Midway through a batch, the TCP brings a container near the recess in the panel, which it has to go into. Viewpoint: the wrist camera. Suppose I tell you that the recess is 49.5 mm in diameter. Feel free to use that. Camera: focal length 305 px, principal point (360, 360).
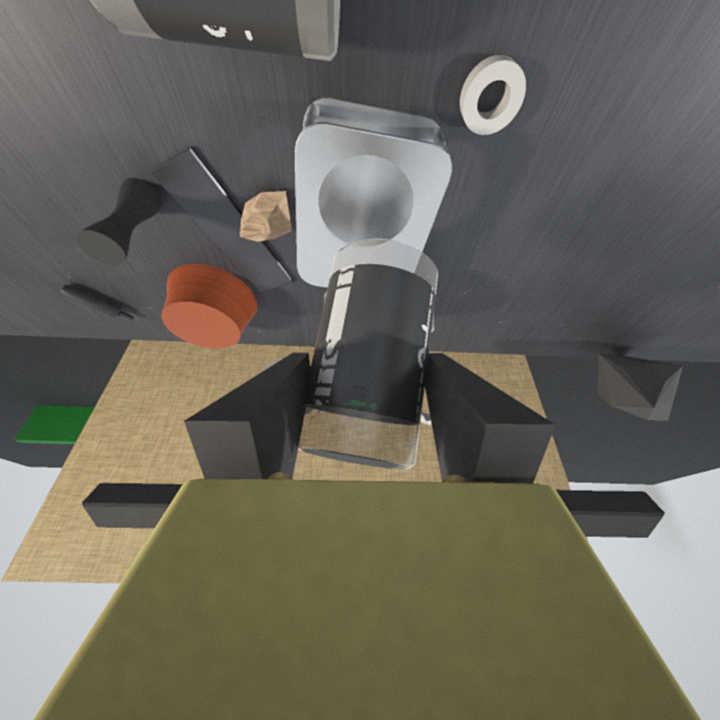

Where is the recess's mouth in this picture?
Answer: (365, 208)
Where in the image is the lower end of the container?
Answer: (385, 268)
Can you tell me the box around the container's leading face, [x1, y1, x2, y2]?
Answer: [338, 238, 433, 291]
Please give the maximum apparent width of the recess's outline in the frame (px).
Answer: 96 px
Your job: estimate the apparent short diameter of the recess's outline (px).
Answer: 93 px
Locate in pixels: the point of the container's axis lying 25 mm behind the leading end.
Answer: (376, 323)
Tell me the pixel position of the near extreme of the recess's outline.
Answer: (363, 155)
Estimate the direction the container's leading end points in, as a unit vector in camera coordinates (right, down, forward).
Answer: [0.17, -0.96, 0.24]
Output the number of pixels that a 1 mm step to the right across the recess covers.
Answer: 1.9
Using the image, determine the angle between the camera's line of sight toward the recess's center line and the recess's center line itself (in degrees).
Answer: 30°
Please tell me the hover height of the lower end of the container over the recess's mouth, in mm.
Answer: 49.0 mm
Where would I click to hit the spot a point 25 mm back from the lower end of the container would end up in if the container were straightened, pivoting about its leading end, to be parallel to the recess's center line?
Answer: (387, 312)
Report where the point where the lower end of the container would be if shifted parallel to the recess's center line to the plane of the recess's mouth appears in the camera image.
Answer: (382, 205)
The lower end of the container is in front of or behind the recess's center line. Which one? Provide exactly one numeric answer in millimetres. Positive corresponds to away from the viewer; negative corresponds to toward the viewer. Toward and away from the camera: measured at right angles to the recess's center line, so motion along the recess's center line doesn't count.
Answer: -1.2
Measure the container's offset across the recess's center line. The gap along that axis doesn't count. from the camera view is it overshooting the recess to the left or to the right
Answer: to the right
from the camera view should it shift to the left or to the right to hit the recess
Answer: to the left
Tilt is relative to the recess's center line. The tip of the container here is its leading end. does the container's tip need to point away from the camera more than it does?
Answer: yes
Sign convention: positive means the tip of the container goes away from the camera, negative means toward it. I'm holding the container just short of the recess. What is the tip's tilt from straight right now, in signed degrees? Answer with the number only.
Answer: -19
